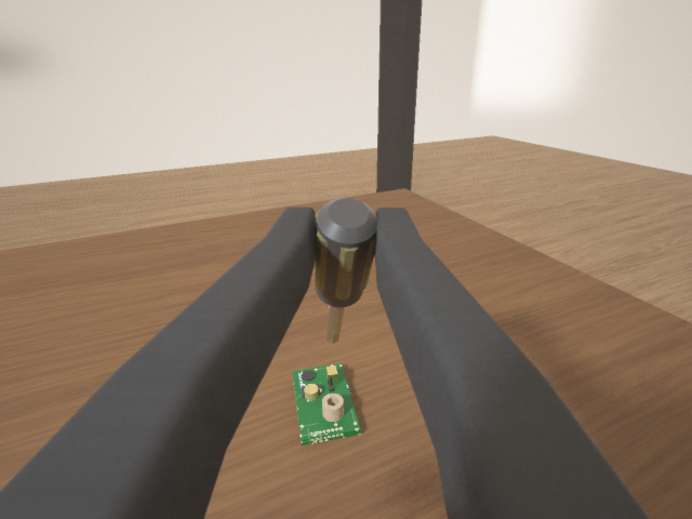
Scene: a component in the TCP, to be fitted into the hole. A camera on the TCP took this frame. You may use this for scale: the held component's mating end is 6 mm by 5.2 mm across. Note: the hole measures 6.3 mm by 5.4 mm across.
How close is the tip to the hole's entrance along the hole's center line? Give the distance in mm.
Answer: 42 mm

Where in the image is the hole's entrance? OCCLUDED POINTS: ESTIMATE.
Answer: [332, 401]

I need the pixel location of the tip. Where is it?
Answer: [332, 337]

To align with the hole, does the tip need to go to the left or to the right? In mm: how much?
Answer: left, 1 mm

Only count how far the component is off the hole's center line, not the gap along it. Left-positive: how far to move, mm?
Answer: 1 mm

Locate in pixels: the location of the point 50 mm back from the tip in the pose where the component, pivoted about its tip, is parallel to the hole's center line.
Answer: [328, 232]

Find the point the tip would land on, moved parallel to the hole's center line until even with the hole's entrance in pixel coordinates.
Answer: [335, 407]

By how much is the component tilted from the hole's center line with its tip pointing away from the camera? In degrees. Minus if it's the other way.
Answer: 28

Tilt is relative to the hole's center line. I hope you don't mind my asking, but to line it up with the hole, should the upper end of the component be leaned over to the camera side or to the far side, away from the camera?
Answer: Far side

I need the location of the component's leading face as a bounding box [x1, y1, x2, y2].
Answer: [326, 331, 338, 344]

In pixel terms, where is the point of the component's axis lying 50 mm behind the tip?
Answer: [340, 274]

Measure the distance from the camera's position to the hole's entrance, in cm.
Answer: 20.8 cm

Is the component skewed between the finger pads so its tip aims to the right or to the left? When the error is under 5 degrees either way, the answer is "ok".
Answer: left

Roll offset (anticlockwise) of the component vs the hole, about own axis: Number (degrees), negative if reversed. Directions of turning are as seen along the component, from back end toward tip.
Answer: -14

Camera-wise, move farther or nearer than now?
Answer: Farther

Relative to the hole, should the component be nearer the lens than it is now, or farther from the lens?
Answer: Farther
